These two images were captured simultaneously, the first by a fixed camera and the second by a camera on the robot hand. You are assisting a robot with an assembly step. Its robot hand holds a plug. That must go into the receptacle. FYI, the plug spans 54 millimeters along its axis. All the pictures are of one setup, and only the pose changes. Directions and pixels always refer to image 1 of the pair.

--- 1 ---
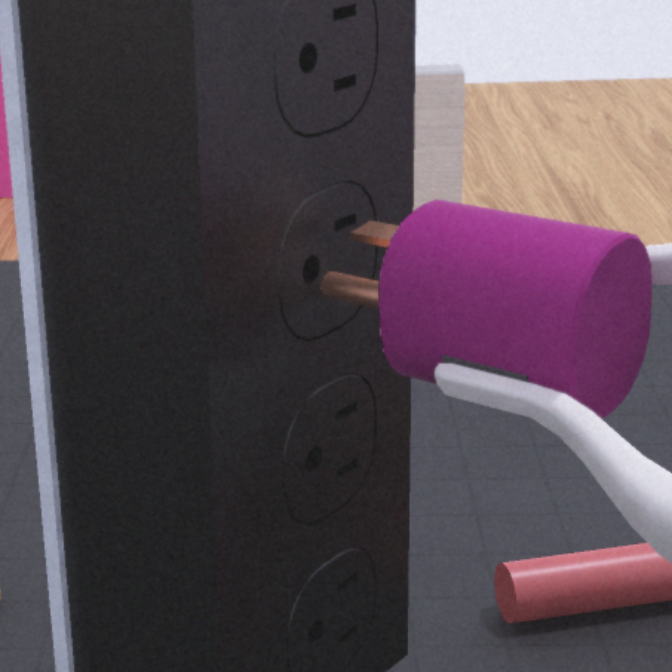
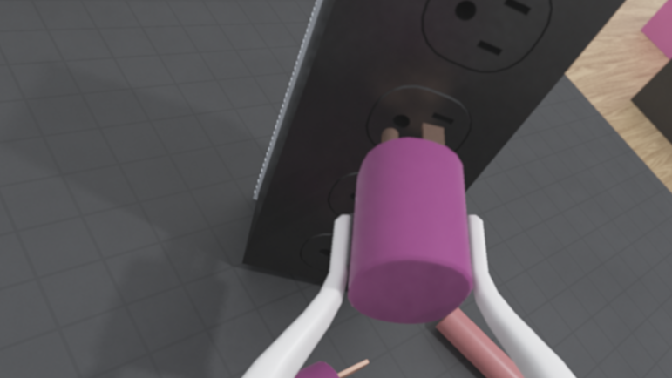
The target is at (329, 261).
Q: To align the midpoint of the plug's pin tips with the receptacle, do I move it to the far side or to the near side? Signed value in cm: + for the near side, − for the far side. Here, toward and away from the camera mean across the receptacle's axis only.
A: -0.30

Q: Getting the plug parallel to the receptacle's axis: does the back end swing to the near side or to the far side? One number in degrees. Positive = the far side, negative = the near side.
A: 0.0

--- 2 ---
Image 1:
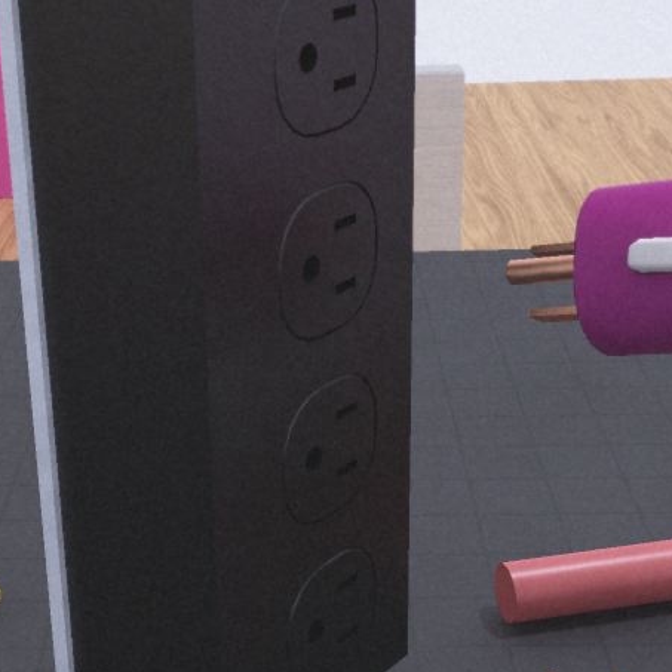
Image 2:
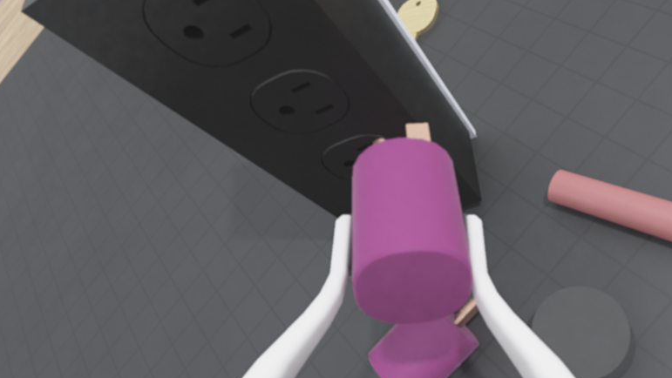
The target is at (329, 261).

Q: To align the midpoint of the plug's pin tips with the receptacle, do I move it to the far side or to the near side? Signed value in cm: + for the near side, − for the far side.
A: +3.18

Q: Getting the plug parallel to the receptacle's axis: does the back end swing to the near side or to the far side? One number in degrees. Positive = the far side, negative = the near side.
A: 0.0

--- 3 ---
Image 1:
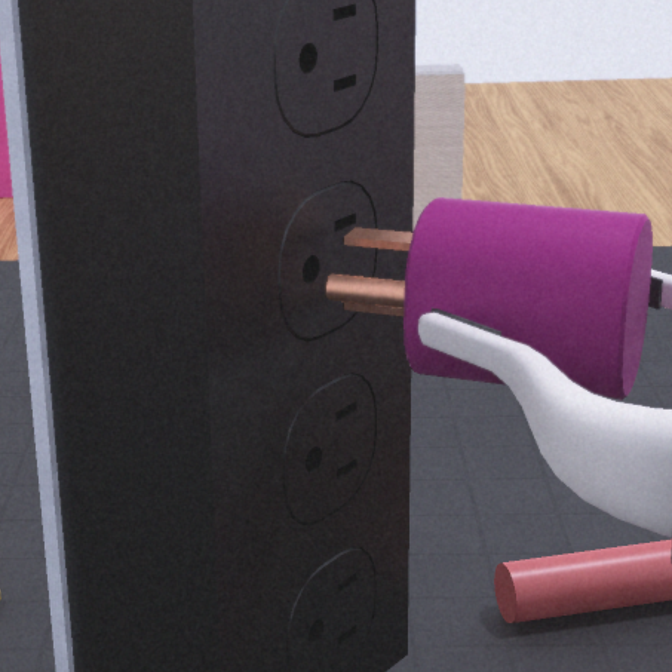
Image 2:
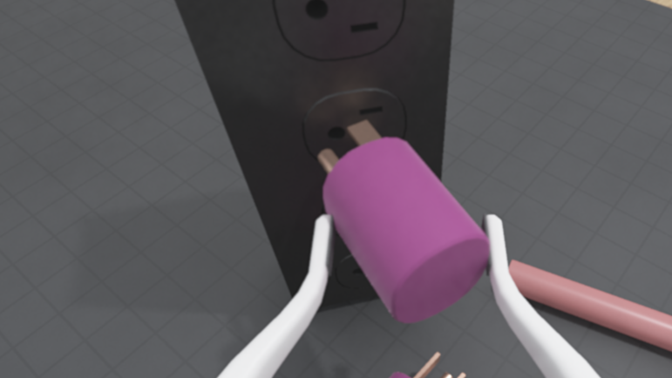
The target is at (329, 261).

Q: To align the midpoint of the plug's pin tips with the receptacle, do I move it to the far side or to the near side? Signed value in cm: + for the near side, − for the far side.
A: -0.44

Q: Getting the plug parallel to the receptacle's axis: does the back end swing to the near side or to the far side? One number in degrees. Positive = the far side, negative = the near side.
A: -15.7

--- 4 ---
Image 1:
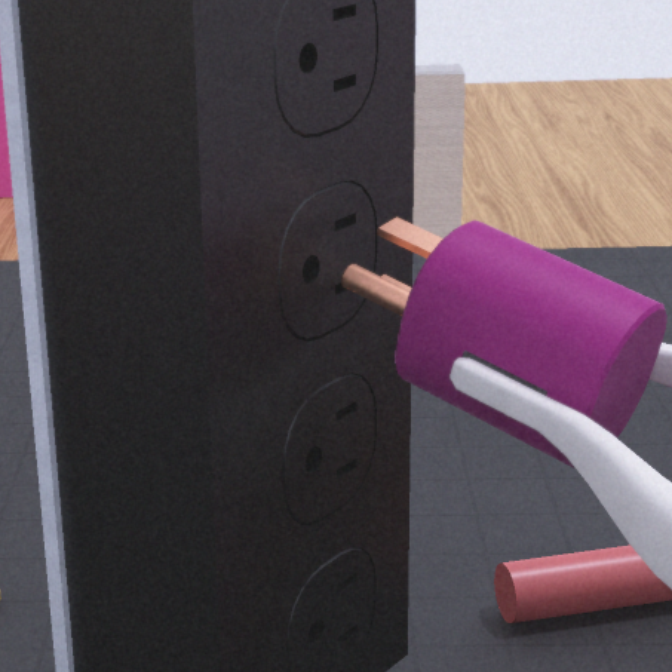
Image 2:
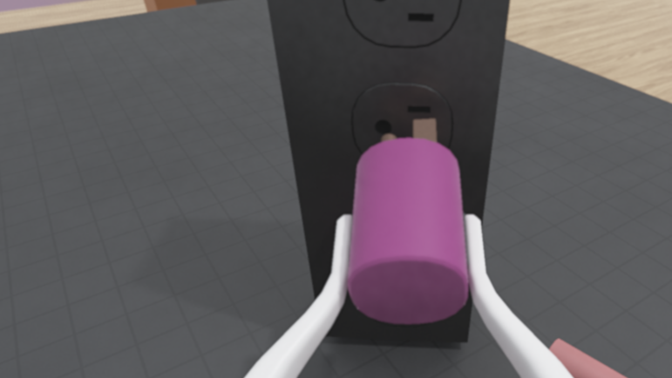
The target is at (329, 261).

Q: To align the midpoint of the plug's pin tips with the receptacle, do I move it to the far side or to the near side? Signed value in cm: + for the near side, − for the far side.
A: +0.22

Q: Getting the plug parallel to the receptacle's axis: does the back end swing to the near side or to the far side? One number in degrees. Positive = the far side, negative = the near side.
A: -8.5

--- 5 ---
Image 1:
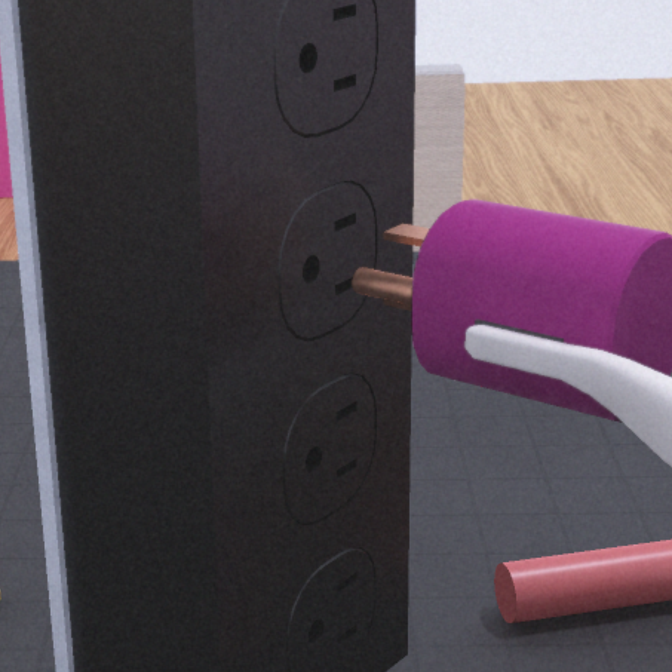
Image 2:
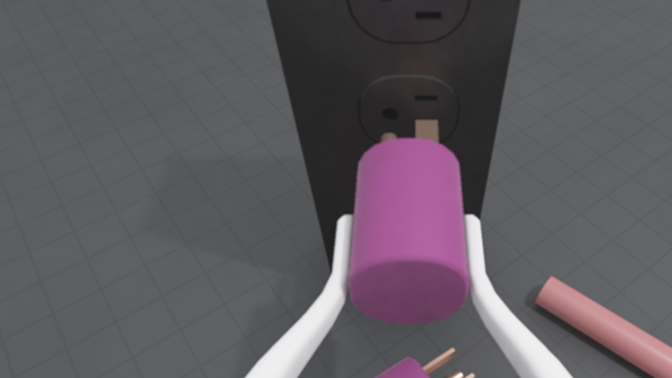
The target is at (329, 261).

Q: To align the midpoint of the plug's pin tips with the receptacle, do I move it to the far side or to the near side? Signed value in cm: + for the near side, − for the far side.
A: 0.00

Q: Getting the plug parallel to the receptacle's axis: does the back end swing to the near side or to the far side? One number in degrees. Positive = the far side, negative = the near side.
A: 0.0

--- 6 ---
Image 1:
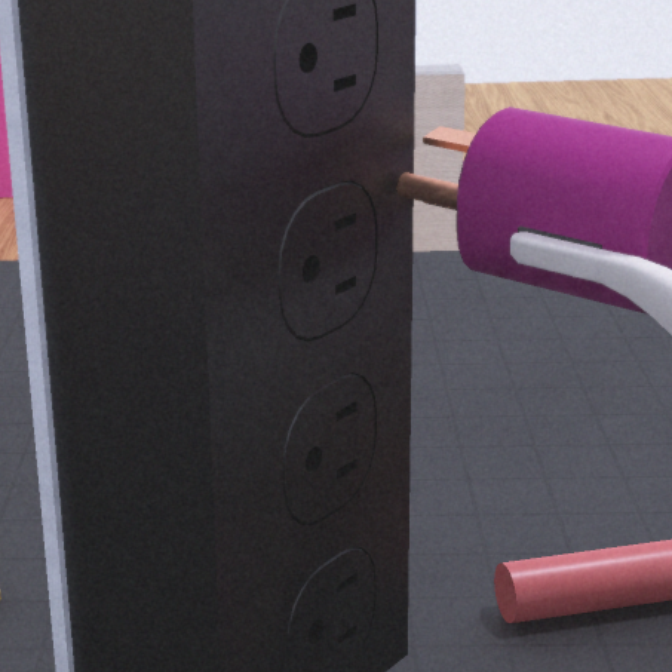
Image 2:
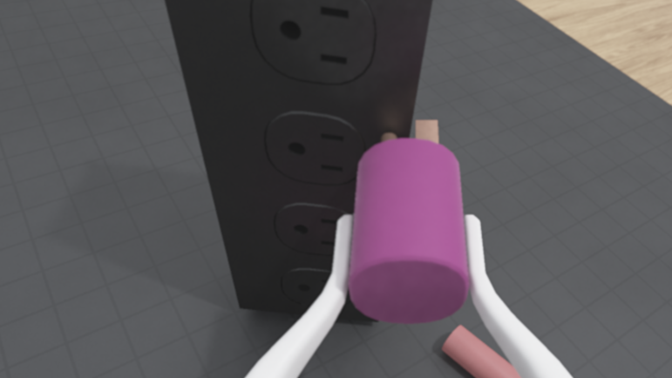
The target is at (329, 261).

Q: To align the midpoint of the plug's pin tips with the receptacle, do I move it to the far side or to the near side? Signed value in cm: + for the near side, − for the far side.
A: +2.28

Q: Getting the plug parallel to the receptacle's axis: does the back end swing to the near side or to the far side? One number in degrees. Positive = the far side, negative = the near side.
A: -3.6
